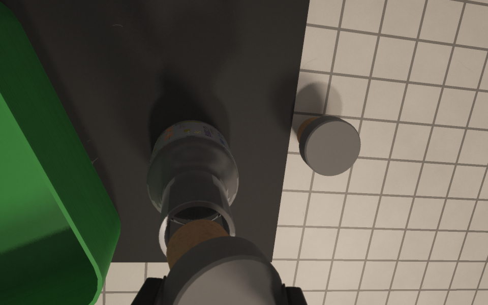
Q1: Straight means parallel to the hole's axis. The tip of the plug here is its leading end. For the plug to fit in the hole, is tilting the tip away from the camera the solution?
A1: Yes

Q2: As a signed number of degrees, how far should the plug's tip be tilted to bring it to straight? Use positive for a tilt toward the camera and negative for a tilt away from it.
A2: -2°

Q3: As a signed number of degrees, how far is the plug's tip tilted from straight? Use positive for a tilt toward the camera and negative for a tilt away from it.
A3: +2°

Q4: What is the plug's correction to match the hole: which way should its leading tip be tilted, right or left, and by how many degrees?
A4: Right, 13 degrees

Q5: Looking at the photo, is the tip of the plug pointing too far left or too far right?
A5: It's pointing too far left.

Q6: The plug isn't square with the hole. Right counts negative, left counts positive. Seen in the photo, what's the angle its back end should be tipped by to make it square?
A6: 13°
